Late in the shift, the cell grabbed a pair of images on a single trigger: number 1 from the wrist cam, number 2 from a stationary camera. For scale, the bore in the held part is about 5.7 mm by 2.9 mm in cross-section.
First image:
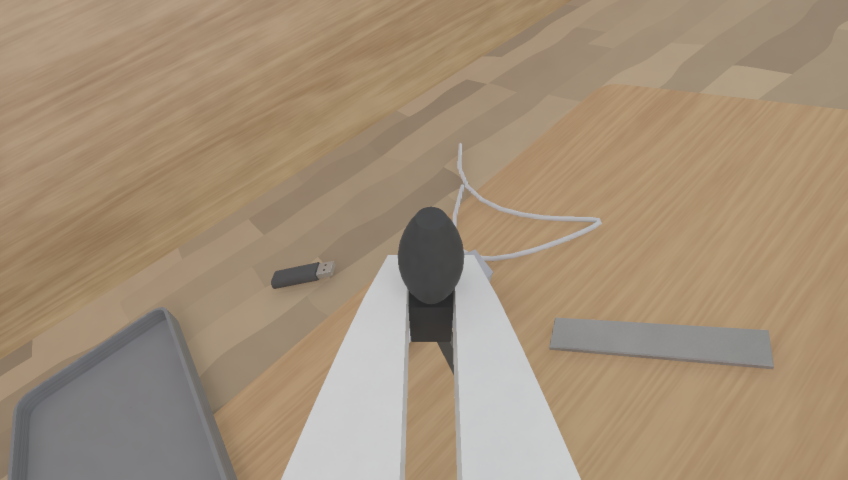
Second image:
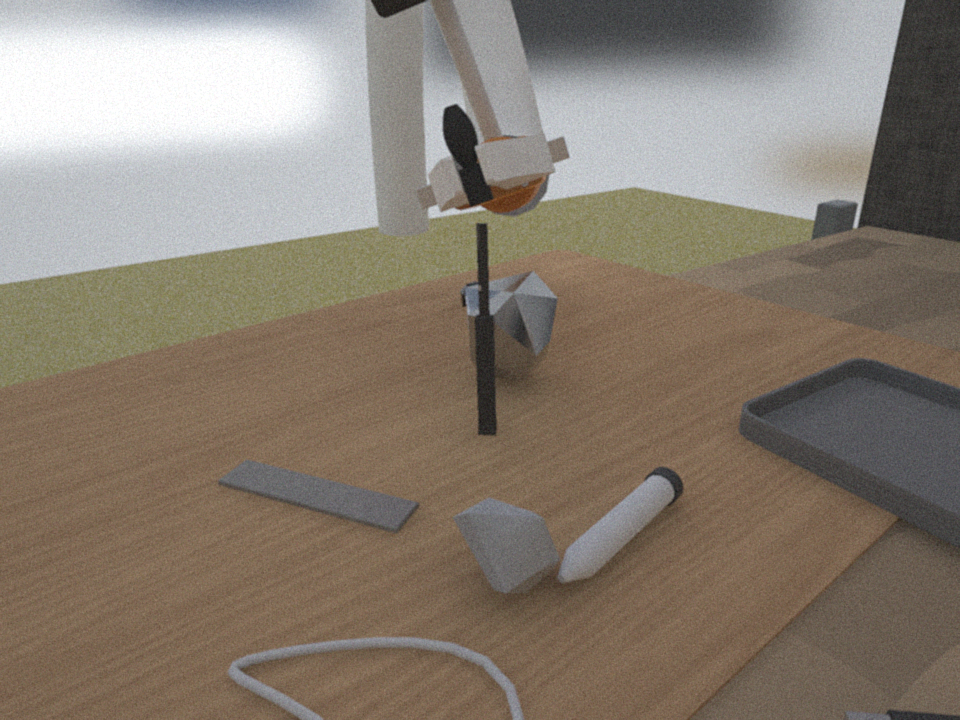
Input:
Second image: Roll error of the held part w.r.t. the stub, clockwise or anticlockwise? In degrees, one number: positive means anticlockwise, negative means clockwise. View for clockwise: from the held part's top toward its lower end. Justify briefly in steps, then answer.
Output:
Across its lower end, its midline runs from [471, 207] to [493, 199]
Matched to the stub, that would run from [471, 207] to [493, 199]
So it's rolled about 0°
So: 0

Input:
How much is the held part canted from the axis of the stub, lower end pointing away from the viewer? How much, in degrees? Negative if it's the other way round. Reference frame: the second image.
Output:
-12

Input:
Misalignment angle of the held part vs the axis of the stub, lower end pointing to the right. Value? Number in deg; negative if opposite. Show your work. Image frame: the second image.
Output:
Lower end at [482, 203]
30 mm back along its center line: [461, 140]
If it were straight, that would be at [480, 137]
The difference has a component of 18.9 px to the left
At about 2.16 px/mm, that's 18.9 / 2.16 = 8.7 mm
Its top leans asin(8.7 / 30) = 17° that way, so its lower end points to the right
So: 17

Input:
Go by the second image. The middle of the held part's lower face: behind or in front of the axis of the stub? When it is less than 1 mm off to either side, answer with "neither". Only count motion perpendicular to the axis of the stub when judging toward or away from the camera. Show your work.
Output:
The second image: lower end at [482, 203], stub at [481, 223]
The first image: lower end at [430, 328], stub at [438, 324]
Let g be the gap along the axis, d the offset away from the second image's camera, and s the offset to the right in the second image
s ≈ 0.5 mm
In the second image it looks 9.5 mm out along the axis: 0.98 g + 0.22 d = 9.5
In the first image it looks 0.0 mm out along the axis: 0.68 g - 0.71 d + 0.19 s = 0.0
Solving: g = 8.0 mm, d = 7.8 mm
So: Behind
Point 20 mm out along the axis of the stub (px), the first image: [417, 279]
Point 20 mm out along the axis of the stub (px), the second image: [480, 180]
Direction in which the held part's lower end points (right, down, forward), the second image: [0.32, 0.92, 0.21]
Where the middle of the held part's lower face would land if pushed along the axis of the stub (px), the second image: [482, 219]
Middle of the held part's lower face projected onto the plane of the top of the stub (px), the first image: [439, 345]
